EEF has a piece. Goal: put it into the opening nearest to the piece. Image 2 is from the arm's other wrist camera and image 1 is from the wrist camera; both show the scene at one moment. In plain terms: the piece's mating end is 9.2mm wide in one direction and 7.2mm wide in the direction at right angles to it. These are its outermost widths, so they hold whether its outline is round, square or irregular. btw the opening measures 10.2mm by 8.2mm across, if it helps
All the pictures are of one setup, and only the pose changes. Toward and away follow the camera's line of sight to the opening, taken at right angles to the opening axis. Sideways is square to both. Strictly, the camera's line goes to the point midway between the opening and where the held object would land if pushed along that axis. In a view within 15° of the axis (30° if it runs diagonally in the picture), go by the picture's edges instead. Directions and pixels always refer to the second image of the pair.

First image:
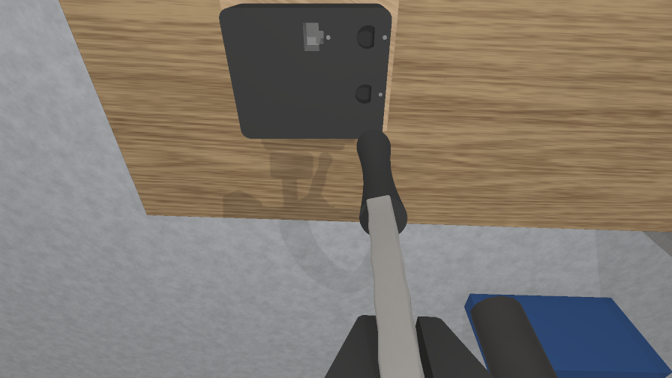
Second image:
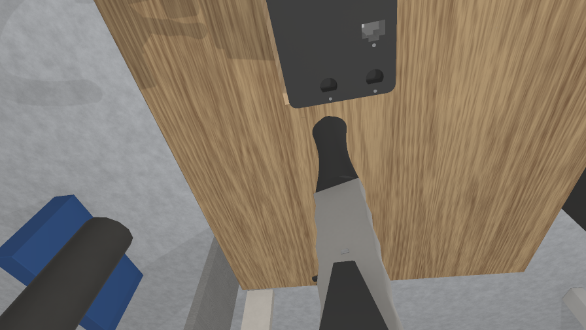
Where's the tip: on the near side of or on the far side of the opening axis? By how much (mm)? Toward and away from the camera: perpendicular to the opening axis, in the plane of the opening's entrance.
0.2 mm to the far side
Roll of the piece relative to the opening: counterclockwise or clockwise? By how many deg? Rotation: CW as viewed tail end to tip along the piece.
15° counterclockwise
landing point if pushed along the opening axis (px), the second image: x=322, y=88

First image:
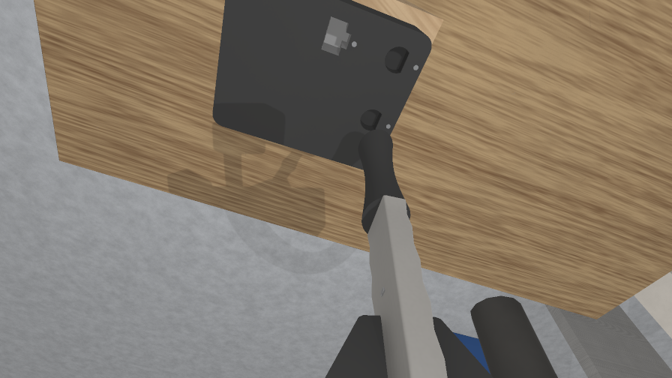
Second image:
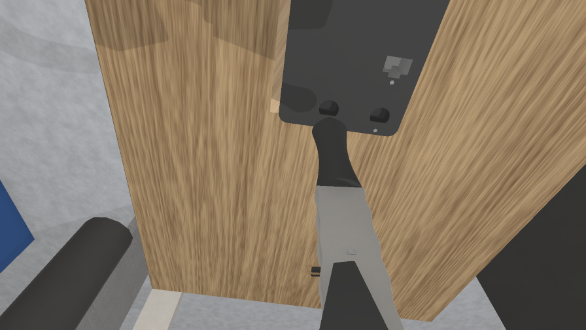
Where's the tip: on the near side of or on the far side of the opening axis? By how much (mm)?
0.1 mm to the far side
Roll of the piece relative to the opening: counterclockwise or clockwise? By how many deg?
6° counterclockwise
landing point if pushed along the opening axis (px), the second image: x=326, y=110

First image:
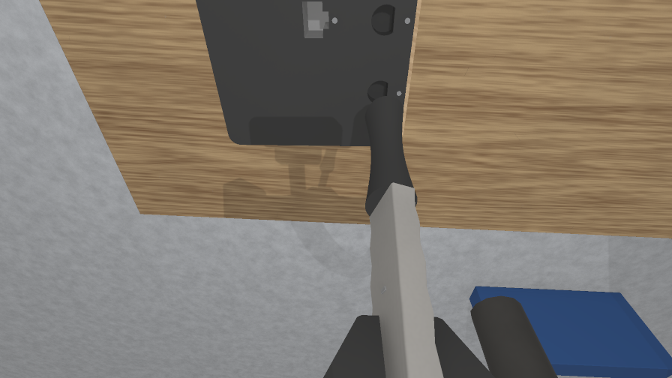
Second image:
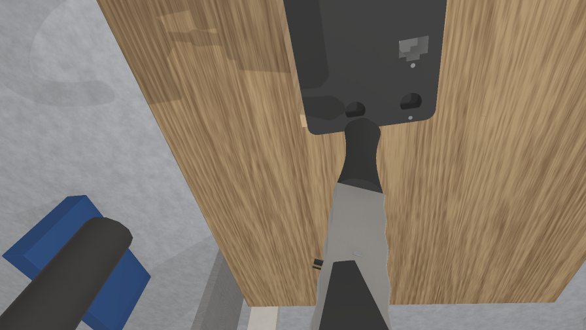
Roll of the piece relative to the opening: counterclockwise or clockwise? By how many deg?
18° clockwise
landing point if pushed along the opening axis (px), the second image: x=358, y=110
